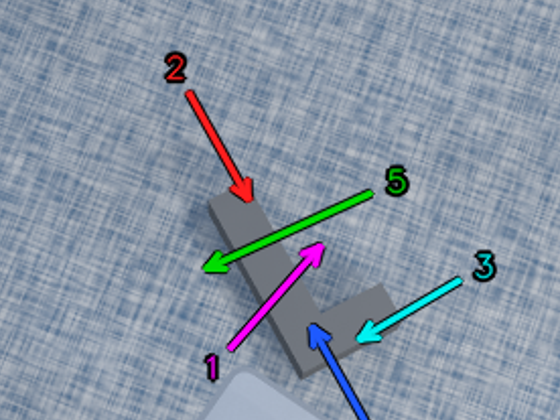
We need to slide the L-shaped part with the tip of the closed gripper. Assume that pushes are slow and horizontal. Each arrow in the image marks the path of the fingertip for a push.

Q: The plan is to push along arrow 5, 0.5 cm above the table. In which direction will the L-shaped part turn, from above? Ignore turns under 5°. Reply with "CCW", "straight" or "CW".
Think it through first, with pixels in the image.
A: The push goes from (369, 193) to (207, 268).
In the image, it goes mostly left.
The center of mass is at (295, 291).
The push's line passes above the center of mass.
Pushing left, above the center of mass, turns it counterclockwise.
Answer: CCW
